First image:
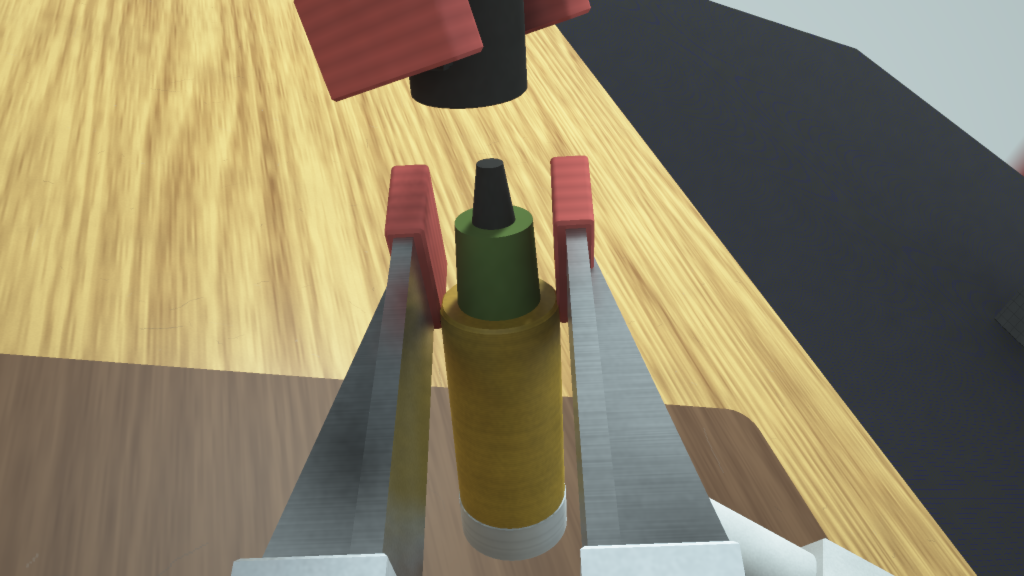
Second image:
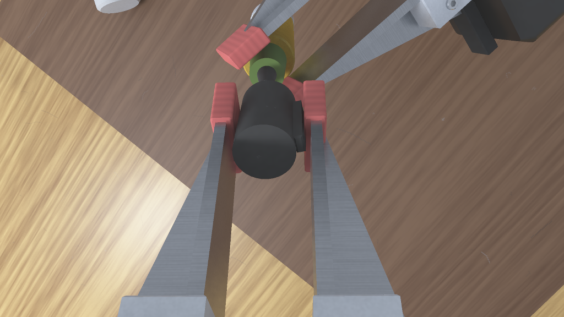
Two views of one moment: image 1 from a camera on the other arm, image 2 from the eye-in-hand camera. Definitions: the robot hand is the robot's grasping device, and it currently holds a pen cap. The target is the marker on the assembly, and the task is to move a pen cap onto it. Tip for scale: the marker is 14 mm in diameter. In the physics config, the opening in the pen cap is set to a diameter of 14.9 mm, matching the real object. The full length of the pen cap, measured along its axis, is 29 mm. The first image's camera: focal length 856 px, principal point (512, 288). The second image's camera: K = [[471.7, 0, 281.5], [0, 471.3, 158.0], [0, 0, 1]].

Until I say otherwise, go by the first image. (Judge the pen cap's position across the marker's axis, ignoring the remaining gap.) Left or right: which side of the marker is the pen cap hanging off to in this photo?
left
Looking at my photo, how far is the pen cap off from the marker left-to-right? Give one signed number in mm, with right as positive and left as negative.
-2.2 mm
